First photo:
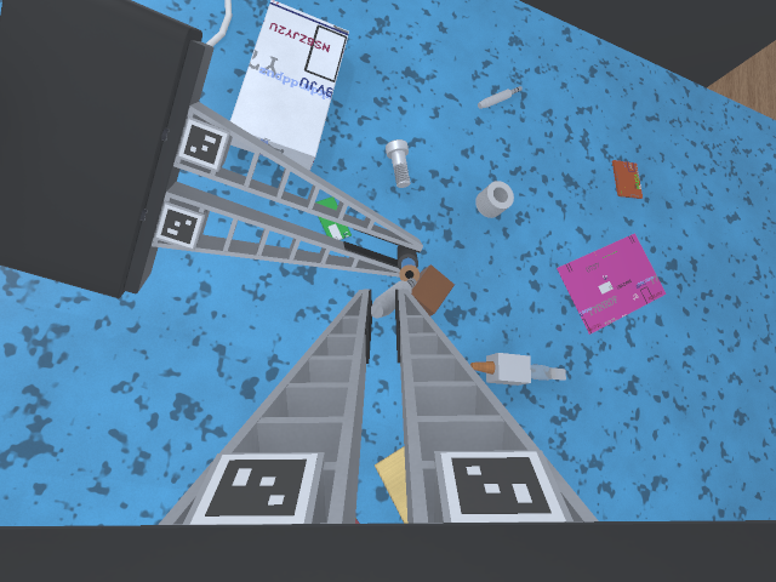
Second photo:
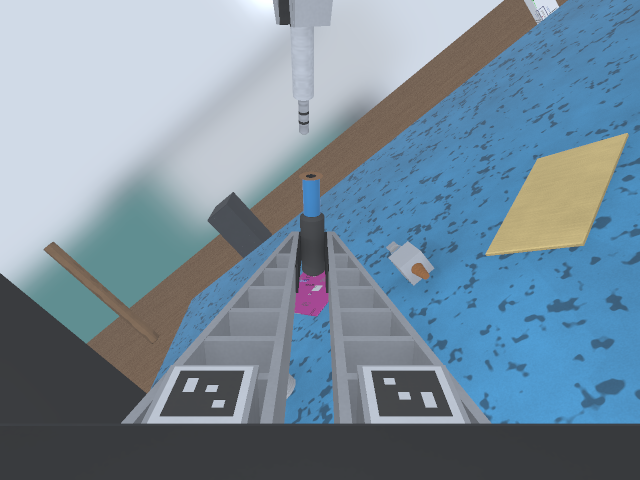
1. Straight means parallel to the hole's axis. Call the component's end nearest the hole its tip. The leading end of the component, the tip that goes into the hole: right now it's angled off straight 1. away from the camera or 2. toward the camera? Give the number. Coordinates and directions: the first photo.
1

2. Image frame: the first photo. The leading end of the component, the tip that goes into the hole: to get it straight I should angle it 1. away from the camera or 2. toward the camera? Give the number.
2

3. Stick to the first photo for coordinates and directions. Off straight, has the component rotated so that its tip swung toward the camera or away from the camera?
Away from the camera

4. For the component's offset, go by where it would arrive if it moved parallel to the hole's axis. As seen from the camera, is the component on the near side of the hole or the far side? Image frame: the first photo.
near

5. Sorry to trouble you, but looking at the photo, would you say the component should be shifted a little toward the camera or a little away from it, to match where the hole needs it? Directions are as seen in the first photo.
away

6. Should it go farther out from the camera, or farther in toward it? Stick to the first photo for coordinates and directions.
Farther out from the camera, 1.9 mm.

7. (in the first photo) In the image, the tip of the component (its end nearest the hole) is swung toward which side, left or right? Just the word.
right

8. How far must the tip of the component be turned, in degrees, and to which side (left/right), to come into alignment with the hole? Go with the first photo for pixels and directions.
16.0 degrees, left

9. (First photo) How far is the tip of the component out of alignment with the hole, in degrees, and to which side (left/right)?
16.0 degrees, right
